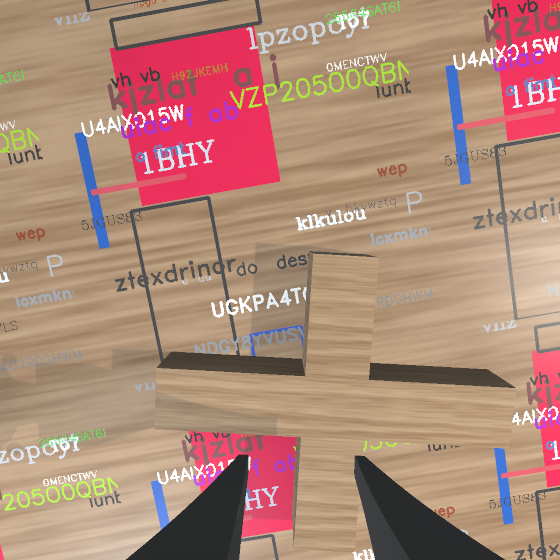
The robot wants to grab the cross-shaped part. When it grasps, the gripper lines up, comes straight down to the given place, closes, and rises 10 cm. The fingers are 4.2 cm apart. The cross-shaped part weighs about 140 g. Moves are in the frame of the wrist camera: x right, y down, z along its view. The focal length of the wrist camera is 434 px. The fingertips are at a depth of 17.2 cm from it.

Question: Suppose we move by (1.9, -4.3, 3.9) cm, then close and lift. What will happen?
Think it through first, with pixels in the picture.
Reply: Open fingertips: (292, 340) and (379, 341)
Their height above the table: 1.8 cm
Way in: clear.
The fingers overlap it by 1.0 cm from their tips.
Width at the pads: 2.9 cm
Once gripped, the pads press on it head-on.
Weight: about 140 g
Center of mass: (331, 397), 3.0 cm horizontally from the middle of where it's gripped
The pads can hold that.
Answer: It's held firmly, and lifts cleanly.

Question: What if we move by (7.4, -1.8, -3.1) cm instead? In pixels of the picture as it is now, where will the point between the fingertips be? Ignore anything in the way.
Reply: (534, 449)

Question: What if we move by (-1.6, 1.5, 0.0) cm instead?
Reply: (260, 501)

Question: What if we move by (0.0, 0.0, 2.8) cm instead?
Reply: (298, 438)

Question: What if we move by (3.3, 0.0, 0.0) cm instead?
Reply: (384, 464)

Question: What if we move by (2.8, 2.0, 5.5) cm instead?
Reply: (349, 457)

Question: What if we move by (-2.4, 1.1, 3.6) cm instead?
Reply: (248, 454)

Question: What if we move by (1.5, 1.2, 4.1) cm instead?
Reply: (327, 452)

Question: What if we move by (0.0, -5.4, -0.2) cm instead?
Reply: (301, 328)
